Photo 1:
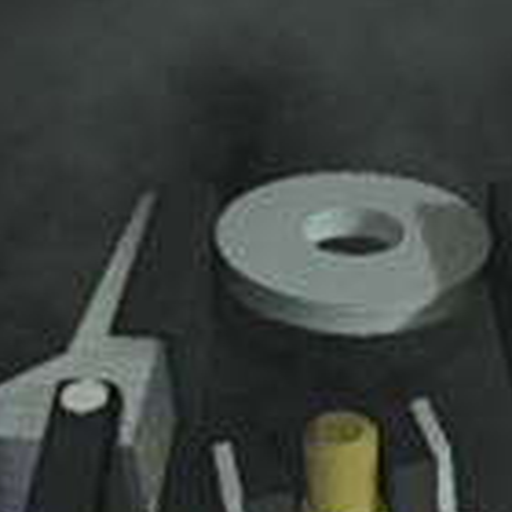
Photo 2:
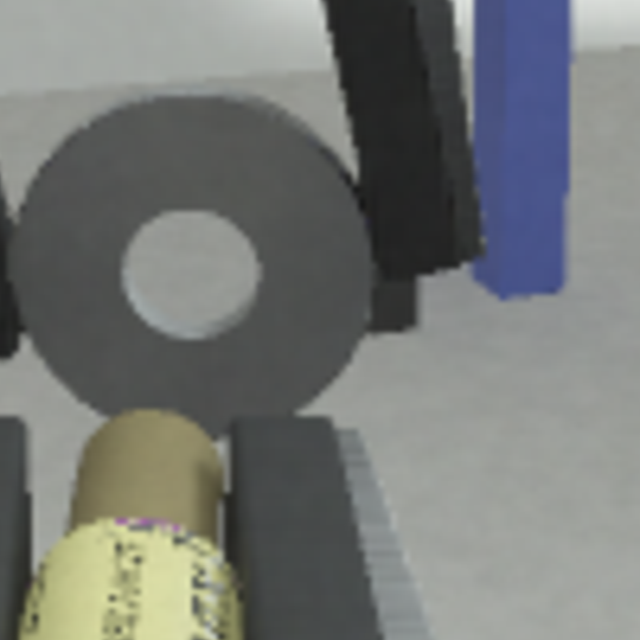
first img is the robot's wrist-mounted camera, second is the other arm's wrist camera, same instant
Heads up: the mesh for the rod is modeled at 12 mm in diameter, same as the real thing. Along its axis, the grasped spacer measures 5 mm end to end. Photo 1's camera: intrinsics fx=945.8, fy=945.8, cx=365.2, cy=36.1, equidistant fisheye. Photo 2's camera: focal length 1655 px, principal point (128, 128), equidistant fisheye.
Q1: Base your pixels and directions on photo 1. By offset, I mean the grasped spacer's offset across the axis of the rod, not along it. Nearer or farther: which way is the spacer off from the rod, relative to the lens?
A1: Nearer

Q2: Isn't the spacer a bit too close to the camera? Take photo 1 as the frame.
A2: Yes

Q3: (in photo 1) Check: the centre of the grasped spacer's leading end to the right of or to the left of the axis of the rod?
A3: Right

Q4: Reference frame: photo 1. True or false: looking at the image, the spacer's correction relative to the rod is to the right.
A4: False

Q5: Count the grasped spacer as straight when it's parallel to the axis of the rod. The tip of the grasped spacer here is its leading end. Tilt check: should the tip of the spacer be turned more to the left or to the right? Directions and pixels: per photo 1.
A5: right

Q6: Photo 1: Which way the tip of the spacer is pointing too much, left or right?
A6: It points too much to the left.

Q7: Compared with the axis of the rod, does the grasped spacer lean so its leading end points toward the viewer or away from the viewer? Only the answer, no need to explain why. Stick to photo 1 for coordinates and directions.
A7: Toward

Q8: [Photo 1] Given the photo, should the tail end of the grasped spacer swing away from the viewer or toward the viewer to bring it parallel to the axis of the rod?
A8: Toward
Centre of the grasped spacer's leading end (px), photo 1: (352, 259)
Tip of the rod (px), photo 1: (339, 427)
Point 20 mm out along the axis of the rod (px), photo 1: (336, 334)
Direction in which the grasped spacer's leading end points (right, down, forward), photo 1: [-0.03, 0.96, 0.29]
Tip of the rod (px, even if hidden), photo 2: (151, 461)
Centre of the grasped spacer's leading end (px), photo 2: (191, 275)
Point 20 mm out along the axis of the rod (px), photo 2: (162, 355)
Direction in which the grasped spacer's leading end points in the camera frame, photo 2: [-0.13, 0.25, -0.96]
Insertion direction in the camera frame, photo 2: [-0.06, 0.32, -0.95]
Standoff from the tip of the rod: 34.8 mm
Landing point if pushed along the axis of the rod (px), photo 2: (178, 442)
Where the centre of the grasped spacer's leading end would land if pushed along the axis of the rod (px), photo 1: (356, 433)
